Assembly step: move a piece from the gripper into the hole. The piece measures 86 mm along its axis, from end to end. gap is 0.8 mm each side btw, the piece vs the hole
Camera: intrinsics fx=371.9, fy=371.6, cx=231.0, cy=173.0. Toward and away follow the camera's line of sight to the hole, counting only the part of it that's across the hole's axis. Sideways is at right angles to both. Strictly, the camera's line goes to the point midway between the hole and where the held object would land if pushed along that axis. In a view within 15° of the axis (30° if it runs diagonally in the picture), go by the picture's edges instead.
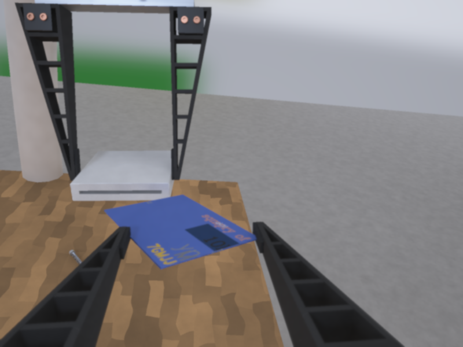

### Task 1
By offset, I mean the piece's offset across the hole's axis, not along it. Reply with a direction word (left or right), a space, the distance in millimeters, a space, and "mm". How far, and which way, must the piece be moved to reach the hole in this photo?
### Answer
left 17.7 mm
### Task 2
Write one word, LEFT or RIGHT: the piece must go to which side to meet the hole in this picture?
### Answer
LEFT
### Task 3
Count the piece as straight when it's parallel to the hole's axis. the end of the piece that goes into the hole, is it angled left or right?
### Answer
left
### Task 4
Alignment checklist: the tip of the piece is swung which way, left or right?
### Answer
left
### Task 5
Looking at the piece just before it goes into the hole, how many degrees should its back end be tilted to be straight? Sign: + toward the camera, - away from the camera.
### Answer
-21°
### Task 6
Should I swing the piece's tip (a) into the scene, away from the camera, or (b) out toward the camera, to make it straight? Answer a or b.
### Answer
b
